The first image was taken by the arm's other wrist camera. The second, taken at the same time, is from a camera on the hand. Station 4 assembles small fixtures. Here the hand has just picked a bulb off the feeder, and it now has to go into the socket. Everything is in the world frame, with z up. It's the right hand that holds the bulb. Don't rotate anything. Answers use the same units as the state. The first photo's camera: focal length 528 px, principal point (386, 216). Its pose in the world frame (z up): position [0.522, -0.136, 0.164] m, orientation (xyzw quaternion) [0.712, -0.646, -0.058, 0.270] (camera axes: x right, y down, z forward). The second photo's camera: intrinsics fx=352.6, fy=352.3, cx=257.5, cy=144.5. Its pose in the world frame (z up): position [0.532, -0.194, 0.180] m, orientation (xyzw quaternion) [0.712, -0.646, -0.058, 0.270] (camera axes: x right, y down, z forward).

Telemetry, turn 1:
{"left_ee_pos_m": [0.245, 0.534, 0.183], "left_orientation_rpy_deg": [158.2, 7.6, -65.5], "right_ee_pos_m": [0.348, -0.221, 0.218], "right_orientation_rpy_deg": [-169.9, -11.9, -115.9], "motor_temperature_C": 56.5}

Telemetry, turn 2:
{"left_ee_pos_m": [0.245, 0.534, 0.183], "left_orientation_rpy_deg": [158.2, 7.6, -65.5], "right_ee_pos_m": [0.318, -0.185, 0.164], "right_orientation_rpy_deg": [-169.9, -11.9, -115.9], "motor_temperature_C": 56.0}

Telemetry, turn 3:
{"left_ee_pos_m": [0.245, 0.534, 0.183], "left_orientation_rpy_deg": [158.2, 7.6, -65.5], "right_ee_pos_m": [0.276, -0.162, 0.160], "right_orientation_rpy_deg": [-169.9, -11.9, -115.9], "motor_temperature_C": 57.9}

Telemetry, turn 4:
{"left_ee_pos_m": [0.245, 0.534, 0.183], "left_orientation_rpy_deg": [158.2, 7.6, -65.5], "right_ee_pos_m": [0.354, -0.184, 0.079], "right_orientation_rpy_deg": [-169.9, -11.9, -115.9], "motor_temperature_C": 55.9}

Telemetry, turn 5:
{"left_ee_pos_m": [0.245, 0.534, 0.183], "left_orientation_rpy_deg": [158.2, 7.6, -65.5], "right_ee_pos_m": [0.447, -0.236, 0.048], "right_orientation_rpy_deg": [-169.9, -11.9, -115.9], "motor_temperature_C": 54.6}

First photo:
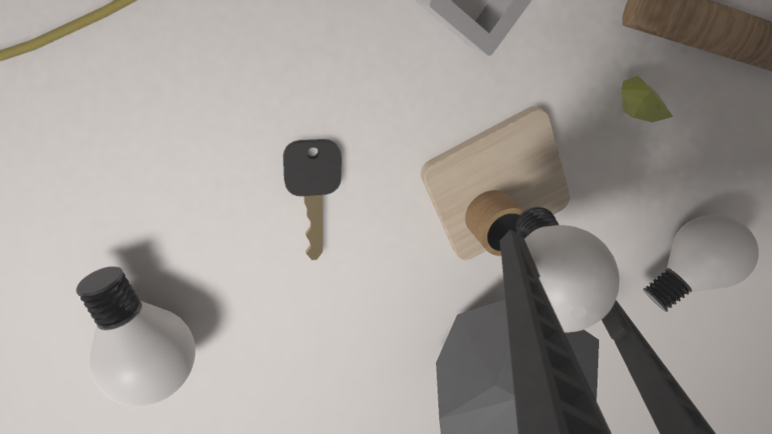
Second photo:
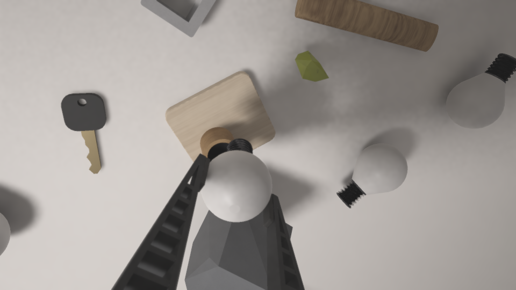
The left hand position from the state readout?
[0.245, 0.534, 0.183]
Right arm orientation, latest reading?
[-169.9, -11.9, -115.9]
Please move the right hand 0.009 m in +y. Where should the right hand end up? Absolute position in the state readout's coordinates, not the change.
[0.447, -0.227, 0.048]
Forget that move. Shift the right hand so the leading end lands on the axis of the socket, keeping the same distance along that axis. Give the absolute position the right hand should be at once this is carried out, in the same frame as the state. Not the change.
[0.442, -0.227, 0.048]
